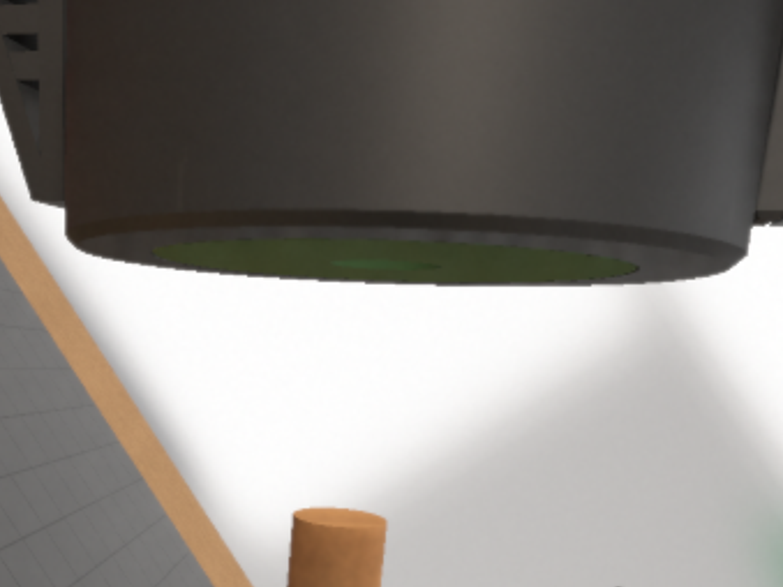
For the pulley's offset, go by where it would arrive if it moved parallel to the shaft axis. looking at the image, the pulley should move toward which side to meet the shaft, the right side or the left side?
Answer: the left side
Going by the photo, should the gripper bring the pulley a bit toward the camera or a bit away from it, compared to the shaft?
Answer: A bit away from the camera, 4.1 mm.
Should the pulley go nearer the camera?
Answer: No
